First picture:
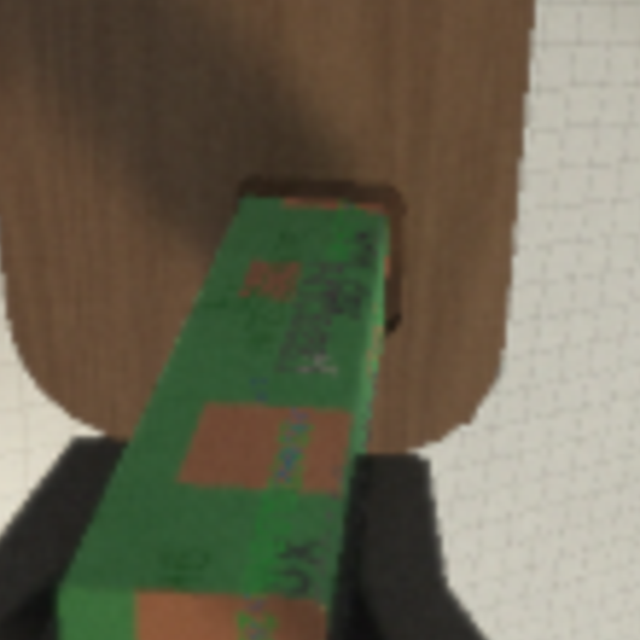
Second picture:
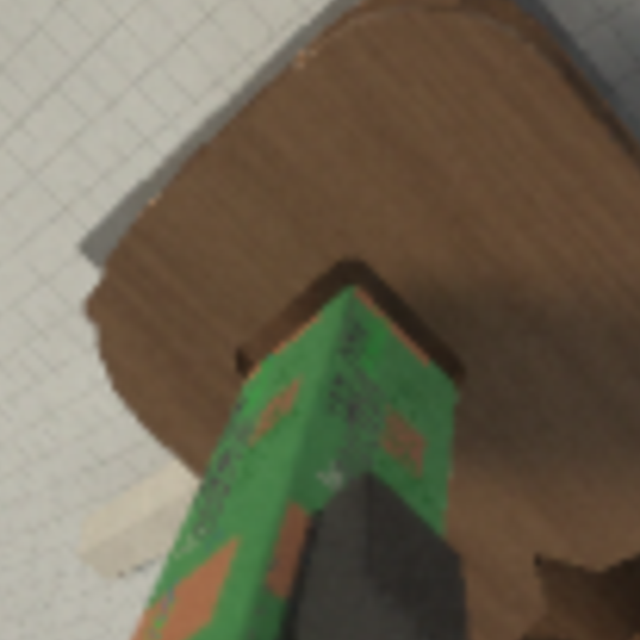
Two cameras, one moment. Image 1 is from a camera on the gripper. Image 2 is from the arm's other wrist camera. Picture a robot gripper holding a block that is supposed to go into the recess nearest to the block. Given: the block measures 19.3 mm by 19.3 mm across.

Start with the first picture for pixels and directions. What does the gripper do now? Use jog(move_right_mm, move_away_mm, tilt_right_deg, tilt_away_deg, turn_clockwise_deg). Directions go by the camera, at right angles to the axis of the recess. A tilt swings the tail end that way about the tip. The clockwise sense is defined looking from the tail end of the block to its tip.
jog(0.5, 0.6, 0, 0, 0)
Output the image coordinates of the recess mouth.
(320, 259)
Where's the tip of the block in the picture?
(313, 268)
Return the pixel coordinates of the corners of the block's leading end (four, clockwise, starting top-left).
(240, 195), (388, 204), (382, 337), (242, 328)
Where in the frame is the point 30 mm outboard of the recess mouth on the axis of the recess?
(293, 357)
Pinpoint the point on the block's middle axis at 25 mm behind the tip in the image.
(290, 351)
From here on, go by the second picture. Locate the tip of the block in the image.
(352, 385)
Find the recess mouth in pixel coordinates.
(350, 368)
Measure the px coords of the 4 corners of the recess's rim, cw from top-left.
(224, 360), (353, 247), (476, 376), (348, 479)
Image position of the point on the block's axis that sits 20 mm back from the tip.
(334, 455)
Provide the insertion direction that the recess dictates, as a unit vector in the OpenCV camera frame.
[0.00, -0.44, 0.90]
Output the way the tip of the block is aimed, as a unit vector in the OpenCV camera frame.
[0.00, -0.44, 0.90]
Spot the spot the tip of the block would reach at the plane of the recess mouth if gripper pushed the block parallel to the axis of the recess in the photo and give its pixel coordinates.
(356, 370)
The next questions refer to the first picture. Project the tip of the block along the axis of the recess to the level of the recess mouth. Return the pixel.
(317, 254)
